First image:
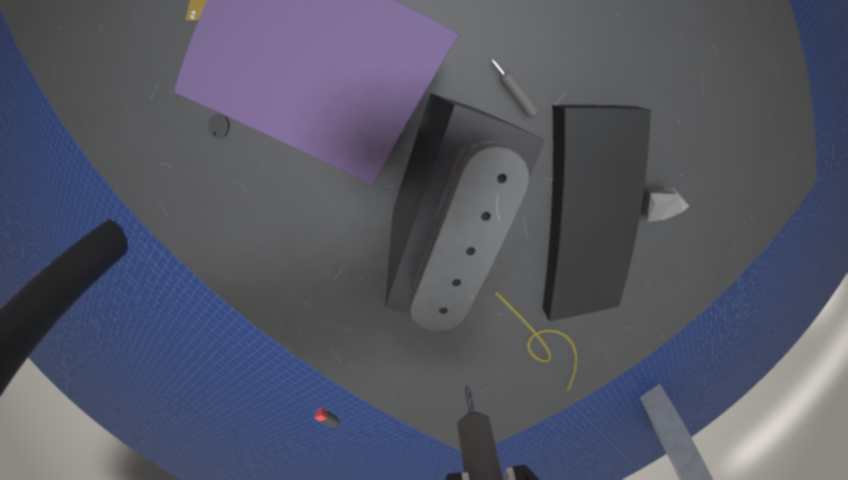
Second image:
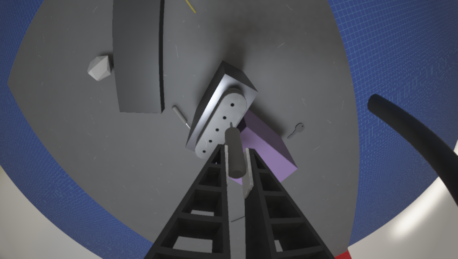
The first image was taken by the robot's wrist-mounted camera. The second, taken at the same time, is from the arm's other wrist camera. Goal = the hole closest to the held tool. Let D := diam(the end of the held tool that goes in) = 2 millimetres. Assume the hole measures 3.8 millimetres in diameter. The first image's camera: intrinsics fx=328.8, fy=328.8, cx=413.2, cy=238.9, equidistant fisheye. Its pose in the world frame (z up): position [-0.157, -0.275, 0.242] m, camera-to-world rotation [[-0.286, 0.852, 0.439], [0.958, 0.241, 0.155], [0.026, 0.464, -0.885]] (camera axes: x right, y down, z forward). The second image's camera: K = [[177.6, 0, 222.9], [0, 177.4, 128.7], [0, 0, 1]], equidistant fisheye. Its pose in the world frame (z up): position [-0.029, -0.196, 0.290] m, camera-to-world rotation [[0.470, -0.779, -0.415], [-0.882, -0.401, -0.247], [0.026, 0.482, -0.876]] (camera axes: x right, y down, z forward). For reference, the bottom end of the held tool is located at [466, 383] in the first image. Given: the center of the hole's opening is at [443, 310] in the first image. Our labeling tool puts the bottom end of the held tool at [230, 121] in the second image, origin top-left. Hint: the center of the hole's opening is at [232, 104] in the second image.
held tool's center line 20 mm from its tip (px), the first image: [475, 433]
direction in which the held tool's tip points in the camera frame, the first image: [-0.03, -0.43, 0.90]
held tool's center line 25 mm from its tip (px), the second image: [233, 141]
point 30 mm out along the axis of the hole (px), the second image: [235, 118]
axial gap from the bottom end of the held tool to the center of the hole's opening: 38.3 mm
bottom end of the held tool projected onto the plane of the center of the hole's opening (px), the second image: [228, 103]
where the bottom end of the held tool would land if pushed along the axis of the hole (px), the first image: [453, 311]
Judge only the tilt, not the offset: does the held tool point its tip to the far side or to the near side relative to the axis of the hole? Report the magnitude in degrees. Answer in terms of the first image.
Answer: far side, 2°
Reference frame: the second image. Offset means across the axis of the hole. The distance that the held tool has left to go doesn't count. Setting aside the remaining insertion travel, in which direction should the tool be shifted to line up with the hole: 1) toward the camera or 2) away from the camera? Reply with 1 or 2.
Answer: 2
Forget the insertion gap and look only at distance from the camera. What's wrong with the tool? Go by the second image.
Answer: Too close to the camera.
